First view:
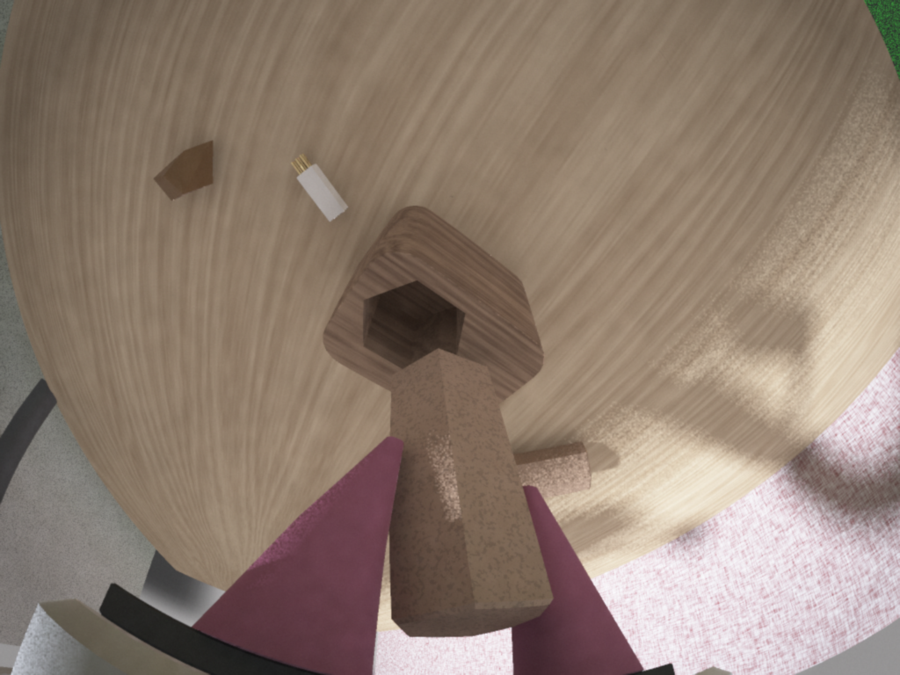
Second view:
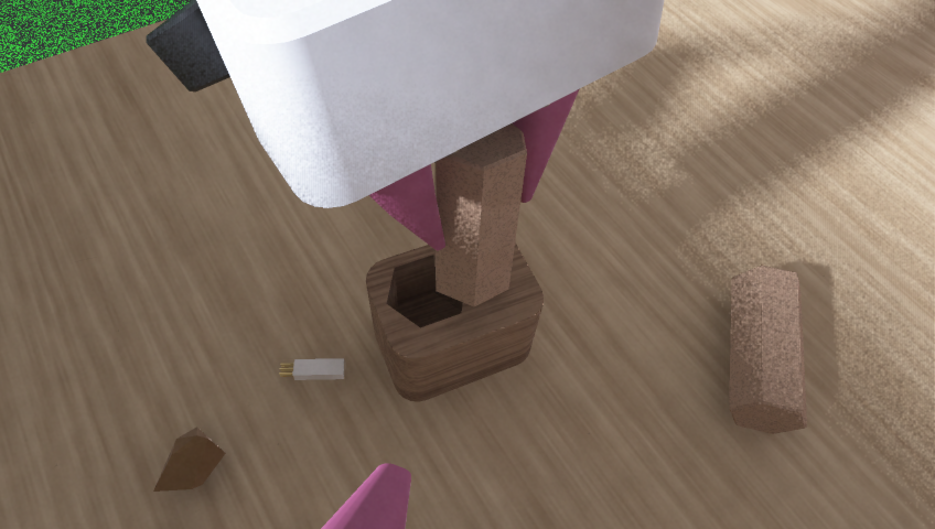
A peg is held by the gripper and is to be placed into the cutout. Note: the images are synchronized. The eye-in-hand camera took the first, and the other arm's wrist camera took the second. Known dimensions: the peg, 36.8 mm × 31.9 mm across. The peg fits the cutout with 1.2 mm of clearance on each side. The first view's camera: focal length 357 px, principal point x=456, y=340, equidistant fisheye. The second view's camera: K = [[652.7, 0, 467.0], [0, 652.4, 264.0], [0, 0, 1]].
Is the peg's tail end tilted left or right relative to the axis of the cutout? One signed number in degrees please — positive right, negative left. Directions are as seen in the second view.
0
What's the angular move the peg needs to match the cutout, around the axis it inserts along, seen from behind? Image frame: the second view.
10 degrees clockwise
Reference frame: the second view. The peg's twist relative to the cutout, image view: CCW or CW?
CCW
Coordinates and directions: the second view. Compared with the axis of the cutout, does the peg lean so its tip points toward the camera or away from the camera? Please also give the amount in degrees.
8 degrees toward
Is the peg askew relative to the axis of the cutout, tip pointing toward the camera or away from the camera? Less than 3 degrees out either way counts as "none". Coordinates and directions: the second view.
toward
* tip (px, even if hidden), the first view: x=441, y=389
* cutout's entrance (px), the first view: x=411, y=330
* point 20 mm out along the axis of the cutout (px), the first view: x=404, y=369
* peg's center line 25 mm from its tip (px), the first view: x=448, y=444
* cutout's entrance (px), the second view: x=427, y=289
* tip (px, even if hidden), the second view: x=471, y=275
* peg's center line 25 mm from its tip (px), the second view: x=473, y=237
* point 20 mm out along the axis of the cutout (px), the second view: x=426, y=266
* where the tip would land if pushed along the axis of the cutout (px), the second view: x=470, y=288
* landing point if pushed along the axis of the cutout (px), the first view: x=442, y=367
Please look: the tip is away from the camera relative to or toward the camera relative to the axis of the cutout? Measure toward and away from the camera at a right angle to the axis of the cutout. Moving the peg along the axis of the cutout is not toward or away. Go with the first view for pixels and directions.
away
